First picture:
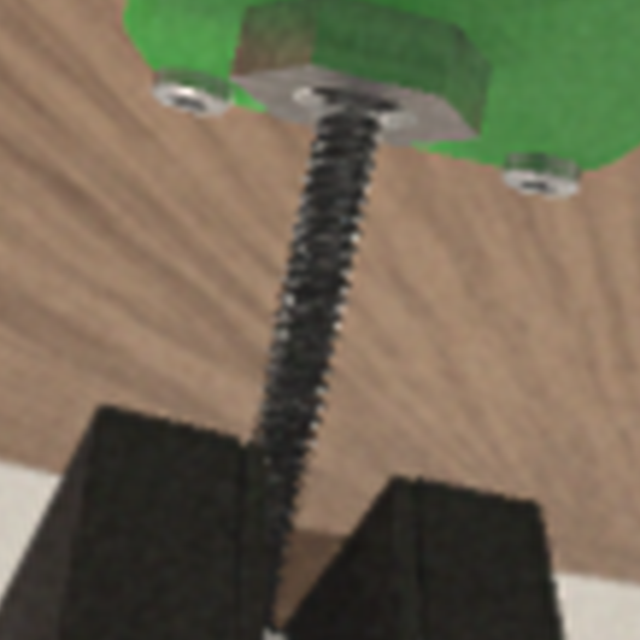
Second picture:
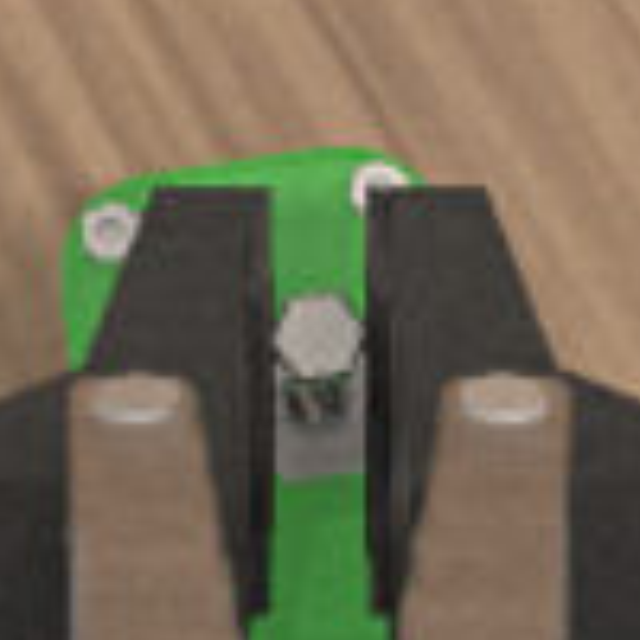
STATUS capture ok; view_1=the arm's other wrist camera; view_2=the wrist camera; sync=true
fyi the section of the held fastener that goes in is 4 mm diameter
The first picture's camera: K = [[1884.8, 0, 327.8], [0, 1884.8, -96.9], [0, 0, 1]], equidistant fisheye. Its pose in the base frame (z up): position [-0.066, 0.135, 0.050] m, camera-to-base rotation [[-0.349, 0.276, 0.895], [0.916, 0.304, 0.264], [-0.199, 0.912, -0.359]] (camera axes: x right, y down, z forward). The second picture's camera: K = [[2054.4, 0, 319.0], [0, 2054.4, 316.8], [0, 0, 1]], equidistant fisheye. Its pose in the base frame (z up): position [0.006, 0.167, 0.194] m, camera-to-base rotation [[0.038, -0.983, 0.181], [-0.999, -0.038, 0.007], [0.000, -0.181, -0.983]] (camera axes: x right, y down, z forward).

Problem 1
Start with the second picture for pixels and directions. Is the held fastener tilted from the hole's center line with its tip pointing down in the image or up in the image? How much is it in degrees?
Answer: Up, 0.1°
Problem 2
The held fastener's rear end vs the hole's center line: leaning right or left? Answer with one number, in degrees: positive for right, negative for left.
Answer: 0.0
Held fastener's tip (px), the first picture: [352, 110]
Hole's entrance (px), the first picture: [355, 108]
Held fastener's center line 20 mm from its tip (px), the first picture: [278, 462]
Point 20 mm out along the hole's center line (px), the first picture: [281, 460]
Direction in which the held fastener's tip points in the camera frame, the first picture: [0.20, -0.91, 0.36]
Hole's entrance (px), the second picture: [317, 401]
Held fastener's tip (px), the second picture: [319, 400]
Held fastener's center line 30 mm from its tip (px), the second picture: [319, 341]
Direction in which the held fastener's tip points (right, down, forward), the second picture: [0.00, 0.18, 0.98]
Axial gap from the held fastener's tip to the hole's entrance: 0 mm
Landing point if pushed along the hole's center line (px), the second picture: [319, 401]
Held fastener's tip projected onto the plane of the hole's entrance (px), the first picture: [352, 107]
